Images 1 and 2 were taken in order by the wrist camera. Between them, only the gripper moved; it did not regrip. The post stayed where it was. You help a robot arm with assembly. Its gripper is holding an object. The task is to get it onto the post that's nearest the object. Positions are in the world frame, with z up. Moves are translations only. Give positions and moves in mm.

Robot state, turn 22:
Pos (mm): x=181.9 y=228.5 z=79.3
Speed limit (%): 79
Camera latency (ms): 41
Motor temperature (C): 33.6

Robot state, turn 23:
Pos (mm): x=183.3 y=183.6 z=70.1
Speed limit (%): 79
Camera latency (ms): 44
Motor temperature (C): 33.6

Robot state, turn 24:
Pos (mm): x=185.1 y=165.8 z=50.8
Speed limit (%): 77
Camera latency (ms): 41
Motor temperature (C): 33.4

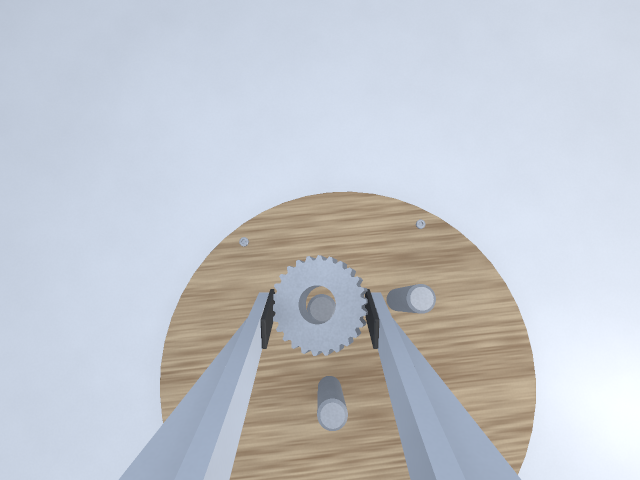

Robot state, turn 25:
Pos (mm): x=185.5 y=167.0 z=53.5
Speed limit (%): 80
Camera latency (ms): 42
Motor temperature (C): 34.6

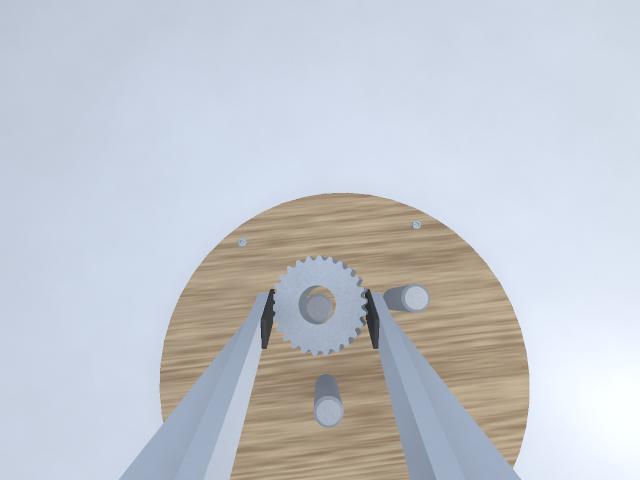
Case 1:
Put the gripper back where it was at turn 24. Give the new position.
x=185.1 y=165.8 z=50.8
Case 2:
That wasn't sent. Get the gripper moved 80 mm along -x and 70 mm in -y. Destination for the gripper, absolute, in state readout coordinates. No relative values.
x=105.5 y=97.0 z=53.5
